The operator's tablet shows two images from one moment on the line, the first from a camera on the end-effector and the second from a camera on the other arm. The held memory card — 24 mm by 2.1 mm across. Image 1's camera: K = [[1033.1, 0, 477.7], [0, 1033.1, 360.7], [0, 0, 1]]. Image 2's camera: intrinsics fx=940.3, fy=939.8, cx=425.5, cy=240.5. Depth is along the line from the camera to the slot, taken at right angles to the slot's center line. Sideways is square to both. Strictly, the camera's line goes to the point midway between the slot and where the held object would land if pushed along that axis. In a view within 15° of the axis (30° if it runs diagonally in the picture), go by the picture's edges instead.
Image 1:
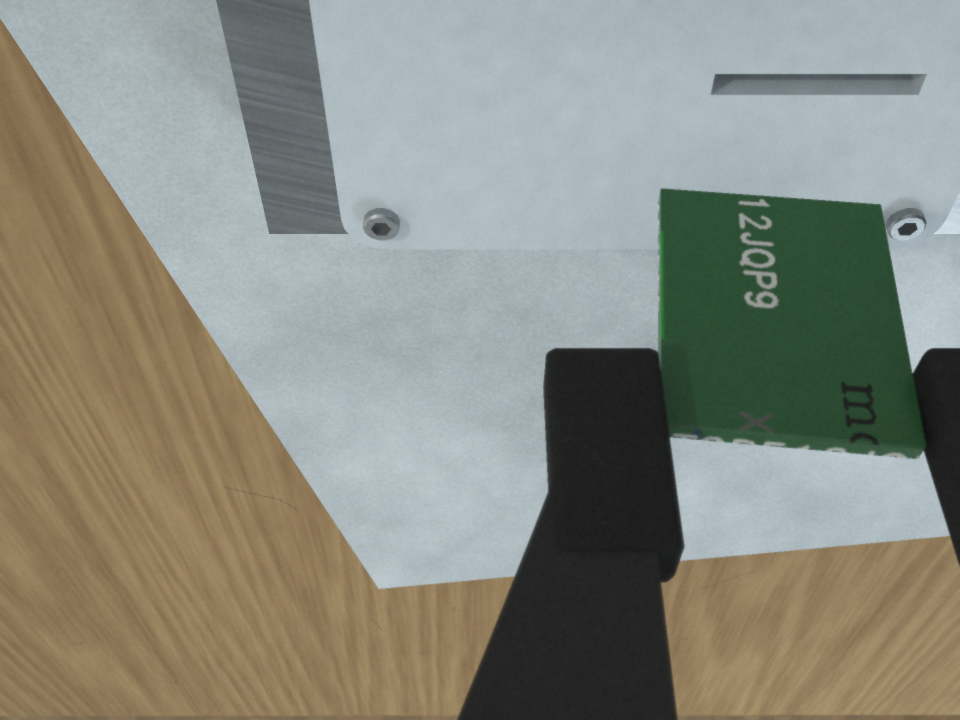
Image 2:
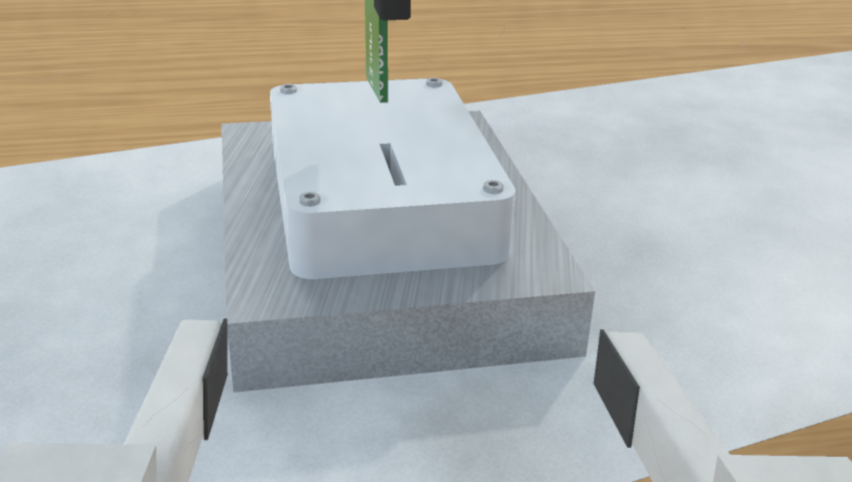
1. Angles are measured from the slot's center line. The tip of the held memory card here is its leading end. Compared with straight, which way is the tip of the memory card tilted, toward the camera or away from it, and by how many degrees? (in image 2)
Toward the camera, 6°
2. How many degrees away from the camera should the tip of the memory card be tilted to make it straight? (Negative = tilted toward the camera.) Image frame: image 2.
6°
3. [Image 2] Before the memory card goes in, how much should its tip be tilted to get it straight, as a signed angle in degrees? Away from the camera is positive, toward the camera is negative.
+6°
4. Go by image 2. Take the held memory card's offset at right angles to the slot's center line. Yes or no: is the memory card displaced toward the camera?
No
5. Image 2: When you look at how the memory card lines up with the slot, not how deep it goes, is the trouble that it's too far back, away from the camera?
Yes
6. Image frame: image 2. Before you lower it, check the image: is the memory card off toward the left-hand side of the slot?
Yes
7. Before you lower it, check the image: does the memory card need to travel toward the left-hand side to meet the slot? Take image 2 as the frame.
No
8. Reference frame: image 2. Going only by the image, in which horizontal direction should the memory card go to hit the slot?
Rightward
